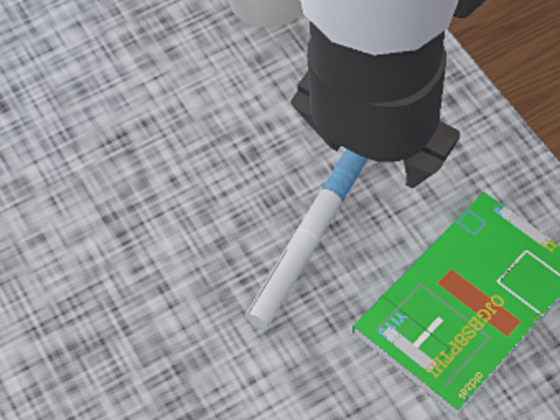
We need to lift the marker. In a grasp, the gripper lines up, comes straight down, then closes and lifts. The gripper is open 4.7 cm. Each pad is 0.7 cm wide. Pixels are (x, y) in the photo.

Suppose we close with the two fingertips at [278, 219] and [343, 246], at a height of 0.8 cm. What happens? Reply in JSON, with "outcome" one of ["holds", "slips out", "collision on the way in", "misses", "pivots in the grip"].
{"outcome": "holds"}
